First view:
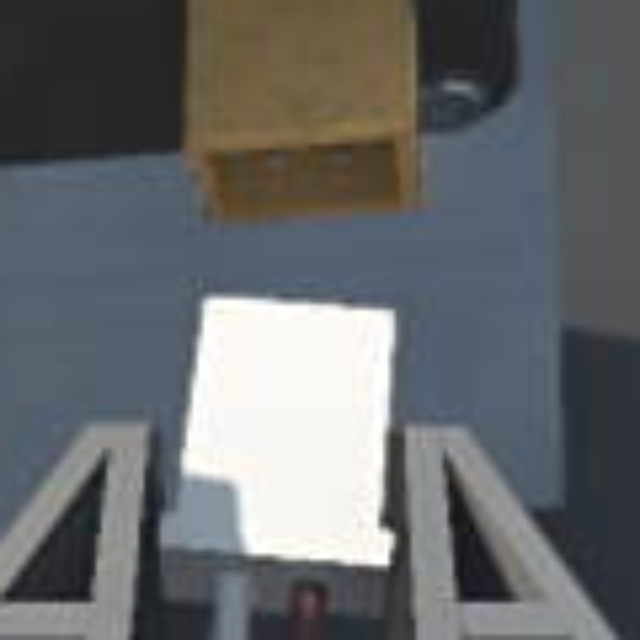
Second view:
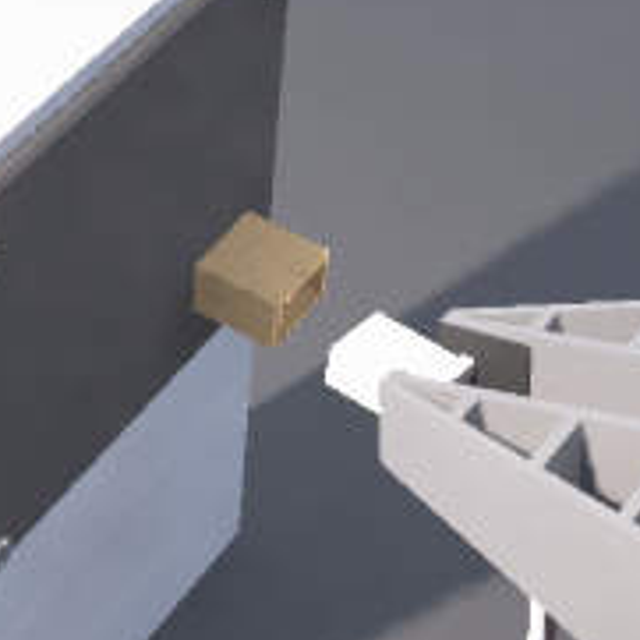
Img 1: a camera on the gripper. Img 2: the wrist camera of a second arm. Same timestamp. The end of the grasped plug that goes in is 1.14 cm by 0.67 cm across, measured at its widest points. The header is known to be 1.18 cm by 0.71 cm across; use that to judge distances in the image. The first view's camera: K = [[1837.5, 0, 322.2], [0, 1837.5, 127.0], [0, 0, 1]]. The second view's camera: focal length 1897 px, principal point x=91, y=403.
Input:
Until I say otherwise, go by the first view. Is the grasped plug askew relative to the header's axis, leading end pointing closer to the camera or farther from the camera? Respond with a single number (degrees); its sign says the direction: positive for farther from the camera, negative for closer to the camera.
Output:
1
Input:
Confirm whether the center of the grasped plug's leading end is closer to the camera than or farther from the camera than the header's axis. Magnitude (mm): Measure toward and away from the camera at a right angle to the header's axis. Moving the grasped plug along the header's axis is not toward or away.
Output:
farther, 3.3 mm
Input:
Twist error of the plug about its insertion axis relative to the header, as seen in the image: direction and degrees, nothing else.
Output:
clockwise 8°
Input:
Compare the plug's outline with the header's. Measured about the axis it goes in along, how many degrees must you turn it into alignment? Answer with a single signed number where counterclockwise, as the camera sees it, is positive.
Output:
+8 degrees
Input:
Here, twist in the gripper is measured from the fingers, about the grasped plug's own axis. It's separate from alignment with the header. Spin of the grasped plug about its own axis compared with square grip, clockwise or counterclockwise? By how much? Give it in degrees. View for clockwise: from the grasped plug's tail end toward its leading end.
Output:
0 degrees
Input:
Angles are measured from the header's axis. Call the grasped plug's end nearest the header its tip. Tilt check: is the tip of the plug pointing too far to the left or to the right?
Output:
right
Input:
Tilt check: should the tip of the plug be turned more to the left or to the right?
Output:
left
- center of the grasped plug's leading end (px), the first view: x=299, y=330
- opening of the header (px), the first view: x=307, y=178
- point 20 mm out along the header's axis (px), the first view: x=311, y=462
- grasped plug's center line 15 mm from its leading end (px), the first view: x=276, y=553
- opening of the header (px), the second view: x=302, y=300
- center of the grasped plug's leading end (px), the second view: x=350, y=346
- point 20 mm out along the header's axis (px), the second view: x=419, y=359
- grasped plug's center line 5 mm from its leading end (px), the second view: x=378, y=362
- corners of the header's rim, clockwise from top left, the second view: x=325, y=261, x=321, y=294, x=279, y=340, x=282, y=307
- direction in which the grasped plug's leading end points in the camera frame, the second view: [-0.74, -0.48, 0.46]
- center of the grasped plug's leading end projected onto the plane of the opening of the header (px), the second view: x=297, y=319
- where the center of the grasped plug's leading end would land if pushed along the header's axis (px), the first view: x=298, y=207
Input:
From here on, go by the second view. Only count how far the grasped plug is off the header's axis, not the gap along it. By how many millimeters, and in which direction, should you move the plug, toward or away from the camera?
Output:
1.8 mm toward the camera
